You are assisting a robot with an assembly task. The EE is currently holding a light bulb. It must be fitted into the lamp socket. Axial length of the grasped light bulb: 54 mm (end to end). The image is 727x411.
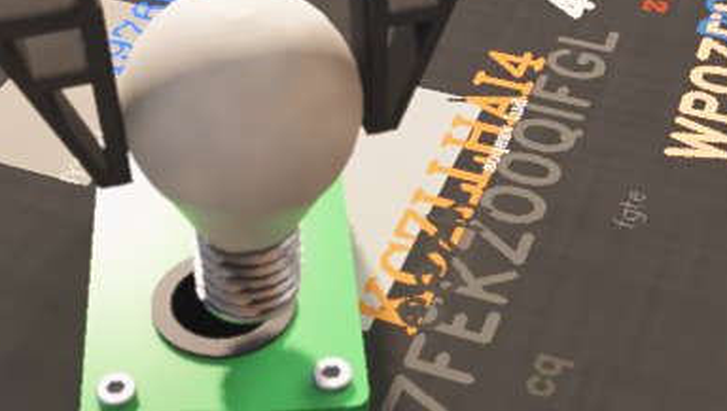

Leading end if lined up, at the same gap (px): (220, 268)
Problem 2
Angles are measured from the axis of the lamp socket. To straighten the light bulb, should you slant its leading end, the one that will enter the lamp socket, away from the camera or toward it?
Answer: toward
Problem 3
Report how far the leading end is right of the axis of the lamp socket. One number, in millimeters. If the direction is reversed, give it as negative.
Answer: 4
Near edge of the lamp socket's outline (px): (226, 339)
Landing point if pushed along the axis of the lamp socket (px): (252, 318)
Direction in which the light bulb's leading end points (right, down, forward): [-0.02, 0.71, 0.70]
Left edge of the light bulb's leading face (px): (201, 290)
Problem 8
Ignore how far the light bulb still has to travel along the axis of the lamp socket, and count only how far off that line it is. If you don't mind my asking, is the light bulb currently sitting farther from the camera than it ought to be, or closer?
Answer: closer
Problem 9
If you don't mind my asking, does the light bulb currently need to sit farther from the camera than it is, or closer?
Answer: farther
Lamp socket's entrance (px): (223, 299)
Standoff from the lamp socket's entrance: 7 mm
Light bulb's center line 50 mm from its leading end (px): (238, 33)
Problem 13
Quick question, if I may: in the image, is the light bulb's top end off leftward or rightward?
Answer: It is off 2° rightward.
